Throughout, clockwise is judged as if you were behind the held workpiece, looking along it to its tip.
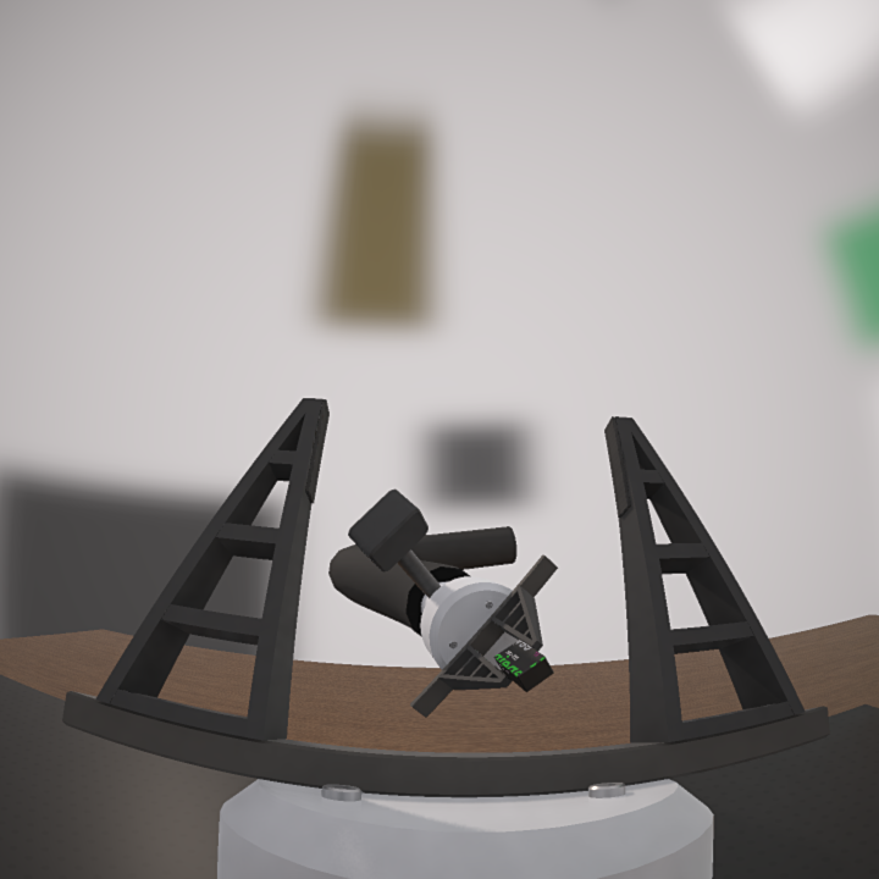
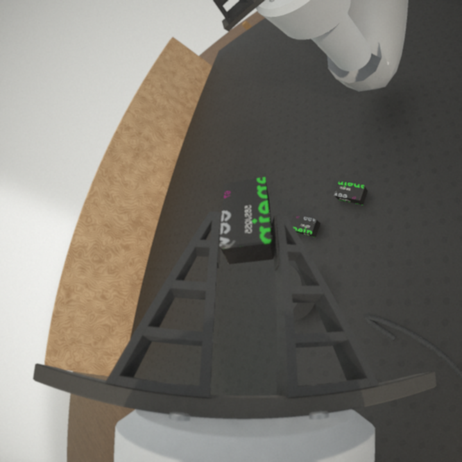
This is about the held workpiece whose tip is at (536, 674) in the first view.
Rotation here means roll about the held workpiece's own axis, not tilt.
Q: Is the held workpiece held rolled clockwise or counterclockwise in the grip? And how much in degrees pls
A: 17° counterclockwise
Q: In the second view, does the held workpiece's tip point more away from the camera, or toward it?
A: away
